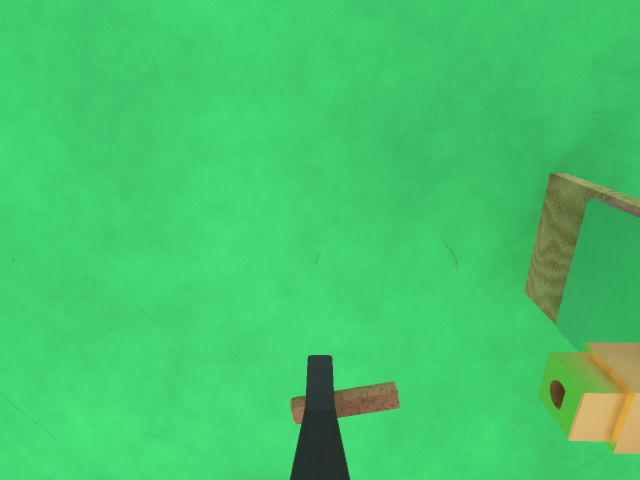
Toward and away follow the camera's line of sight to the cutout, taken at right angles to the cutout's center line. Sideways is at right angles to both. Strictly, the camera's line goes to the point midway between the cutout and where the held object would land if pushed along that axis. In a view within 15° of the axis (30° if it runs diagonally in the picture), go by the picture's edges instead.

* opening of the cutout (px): [557, 394]
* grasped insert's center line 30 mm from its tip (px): [298, 410]
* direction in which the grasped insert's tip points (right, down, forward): [0.98, -0.17, -0.04]
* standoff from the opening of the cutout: 44 mm
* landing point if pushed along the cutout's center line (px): [546, 395]

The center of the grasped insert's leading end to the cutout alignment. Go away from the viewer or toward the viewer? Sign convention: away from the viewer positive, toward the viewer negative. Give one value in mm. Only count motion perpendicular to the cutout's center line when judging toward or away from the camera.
-6

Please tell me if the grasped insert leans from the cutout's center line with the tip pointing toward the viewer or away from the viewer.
toward

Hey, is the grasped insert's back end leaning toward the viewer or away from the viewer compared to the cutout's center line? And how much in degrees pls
away, 5°

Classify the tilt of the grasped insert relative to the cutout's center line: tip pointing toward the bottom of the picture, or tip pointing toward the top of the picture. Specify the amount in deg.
up, 9°

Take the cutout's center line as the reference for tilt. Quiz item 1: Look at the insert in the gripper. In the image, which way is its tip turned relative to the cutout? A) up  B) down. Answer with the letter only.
A
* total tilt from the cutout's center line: 10°
